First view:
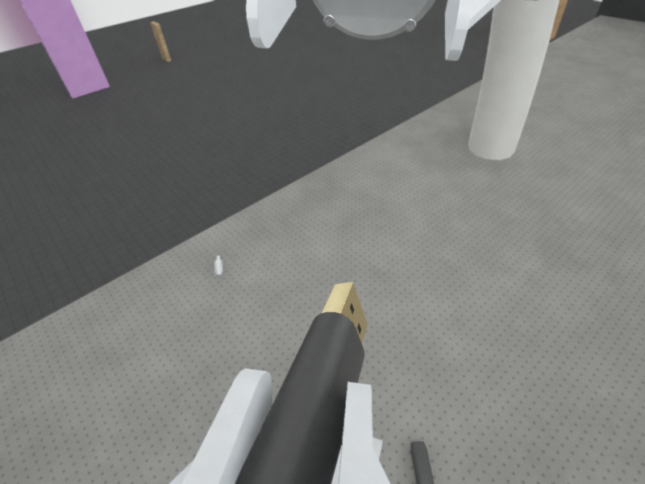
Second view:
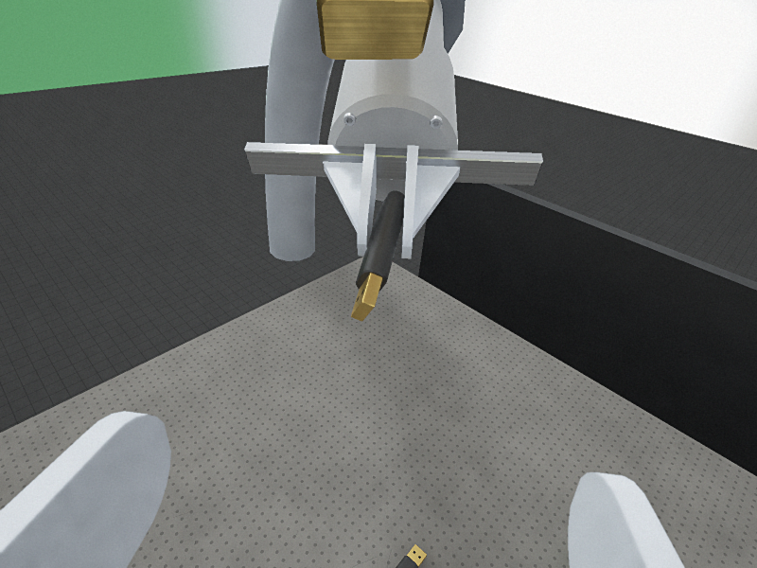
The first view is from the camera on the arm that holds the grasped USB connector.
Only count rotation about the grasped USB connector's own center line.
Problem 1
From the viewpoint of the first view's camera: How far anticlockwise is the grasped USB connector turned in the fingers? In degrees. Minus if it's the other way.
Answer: 22
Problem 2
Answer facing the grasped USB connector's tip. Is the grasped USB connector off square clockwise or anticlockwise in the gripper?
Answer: Clockwise
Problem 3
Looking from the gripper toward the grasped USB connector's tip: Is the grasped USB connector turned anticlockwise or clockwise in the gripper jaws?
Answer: Anticlockwise
